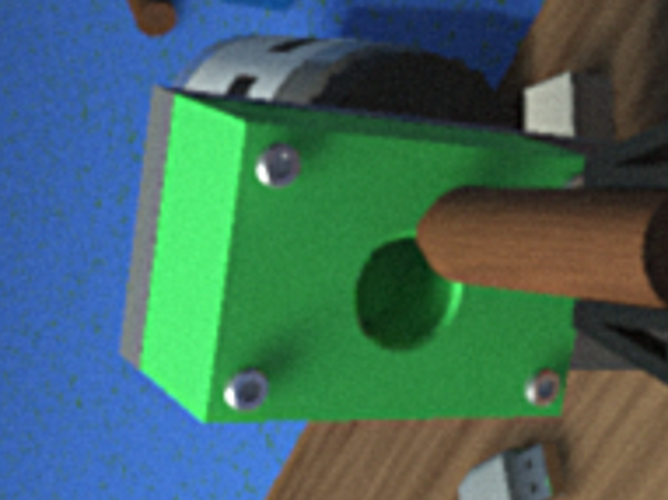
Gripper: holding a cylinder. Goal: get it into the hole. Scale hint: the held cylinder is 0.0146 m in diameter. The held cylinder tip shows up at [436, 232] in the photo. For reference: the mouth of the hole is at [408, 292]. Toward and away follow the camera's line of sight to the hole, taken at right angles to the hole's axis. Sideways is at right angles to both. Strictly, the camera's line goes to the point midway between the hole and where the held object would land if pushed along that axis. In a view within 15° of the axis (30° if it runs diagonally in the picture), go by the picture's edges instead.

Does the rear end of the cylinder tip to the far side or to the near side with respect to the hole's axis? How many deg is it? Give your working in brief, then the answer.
Tip at [436, 232]
50 mm back along its center line: [634, 246]
If it were straight, that would be at [633, 317]
The difference has a component of 24.5 px to the near side
At about 5.98 px/mm, that's 24.5 / 5.98 = 4.1 mm
Its rear end leans asin(4.1 / 50) = 5° that way, so its tip points to the far side
So: Near side, 5°

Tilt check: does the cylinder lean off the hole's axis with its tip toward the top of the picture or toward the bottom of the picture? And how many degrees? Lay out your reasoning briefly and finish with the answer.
Tip at [436, 232]
50 mm back along its center line: [634, 246]
If it were straight, that would be at [633, 317]
The difference has a component of 63.8 px toward the top of the picture
At about 7.88 px/mm, that's 63.8 / 7.88 = 8.1 mm
Its rear end leans asin(8.1 / 50) = 9° that way, so its tip points toward the bottom of the picture
So: Down, 9°

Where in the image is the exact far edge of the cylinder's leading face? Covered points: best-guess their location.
[454, 241]

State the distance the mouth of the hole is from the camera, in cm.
22.5 cm

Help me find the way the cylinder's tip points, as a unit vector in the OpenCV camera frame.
[-0.56, -0.06, 0.82]

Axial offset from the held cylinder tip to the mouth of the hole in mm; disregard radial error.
0.8 mm

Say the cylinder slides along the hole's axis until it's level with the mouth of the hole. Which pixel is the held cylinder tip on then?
[433, 231]
